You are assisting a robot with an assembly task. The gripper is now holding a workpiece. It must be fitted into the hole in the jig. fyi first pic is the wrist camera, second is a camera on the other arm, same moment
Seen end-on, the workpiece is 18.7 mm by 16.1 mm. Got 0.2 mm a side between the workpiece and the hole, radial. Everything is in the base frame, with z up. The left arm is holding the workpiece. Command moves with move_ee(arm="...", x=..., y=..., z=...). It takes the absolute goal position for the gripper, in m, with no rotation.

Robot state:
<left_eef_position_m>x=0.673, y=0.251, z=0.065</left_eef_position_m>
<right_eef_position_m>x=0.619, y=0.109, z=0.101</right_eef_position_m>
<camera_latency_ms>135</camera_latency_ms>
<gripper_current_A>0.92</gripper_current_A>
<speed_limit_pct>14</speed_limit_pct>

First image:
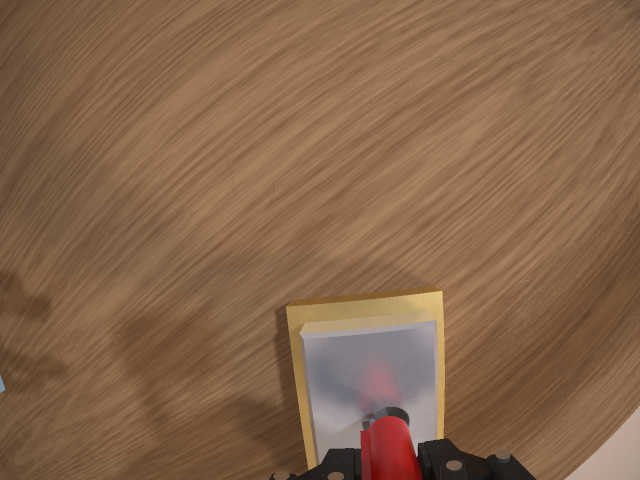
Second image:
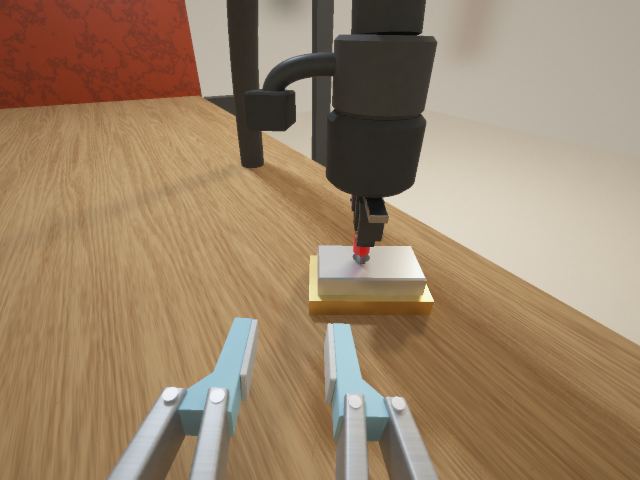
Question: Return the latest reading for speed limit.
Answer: 14%

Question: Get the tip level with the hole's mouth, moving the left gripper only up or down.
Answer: move_ee(arm="left", x=0.673, y=0.251, z=0.057)

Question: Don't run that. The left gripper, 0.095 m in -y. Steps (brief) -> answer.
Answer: Now at x=0.673, y=0.251, z=0.065
Move by x=0.000, y=-0.095, z=0.000
x: 0.673 + 0.000 = 0.673
y: 0.251 - 0.095 = 0.156
z: 0.065 + 0.000 = 0.065
So: move_ee(arm="left", x=0.673, y=0.156, z=0.065)
